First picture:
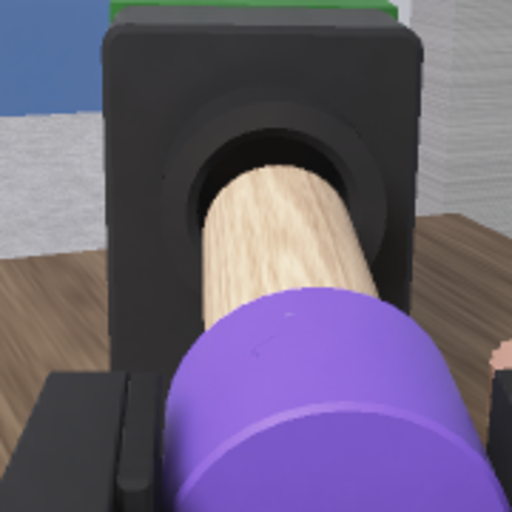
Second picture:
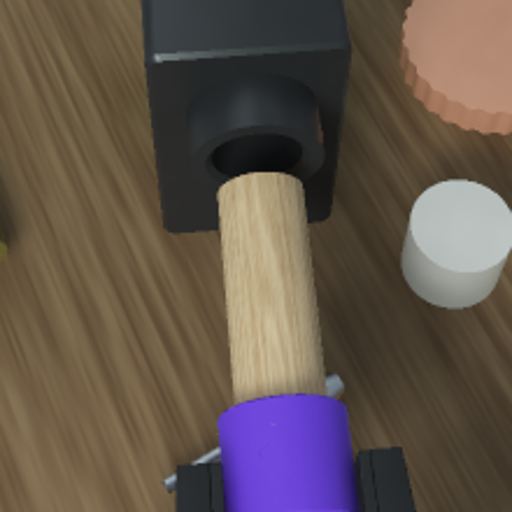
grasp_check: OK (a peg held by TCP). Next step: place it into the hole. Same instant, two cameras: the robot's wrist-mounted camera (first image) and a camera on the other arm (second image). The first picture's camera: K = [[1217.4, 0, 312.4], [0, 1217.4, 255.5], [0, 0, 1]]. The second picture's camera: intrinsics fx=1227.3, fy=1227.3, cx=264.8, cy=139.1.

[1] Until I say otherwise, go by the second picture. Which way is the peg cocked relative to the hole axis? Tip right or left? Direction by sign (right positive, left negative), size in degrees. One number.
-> 1
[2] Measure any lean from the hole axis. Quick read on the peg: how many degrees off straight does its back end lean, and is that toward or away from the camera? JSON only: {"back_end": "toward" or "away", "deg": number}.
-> {"back_end": "away", "deg": 3}
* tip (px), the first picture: (277, 237)
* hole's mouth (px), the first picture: (274, 214)
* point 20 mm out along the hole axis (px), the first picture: (285, 257)
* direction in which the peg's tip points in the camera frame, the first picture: [-0.09, -0.34, 0.94]
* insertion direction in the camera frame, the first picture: [-0.10, -0.30, 0.95]
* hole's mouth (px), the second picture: (257, 161)
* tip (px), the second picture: (260, 192)
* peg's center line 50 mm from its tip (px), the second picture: (281, 404)
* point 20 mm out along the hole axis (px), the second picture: (266, 238)
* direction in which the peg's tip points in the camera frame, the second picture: [-0.09, -0.87, 0.49]
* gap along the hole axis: 7.5 mm
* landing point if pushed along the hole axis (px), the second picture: (257, 164)
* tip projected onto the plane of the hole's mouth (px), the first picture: (273, 221)
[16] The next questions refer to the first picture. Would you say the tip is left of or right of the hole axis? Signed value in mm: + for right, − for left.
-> -0.3
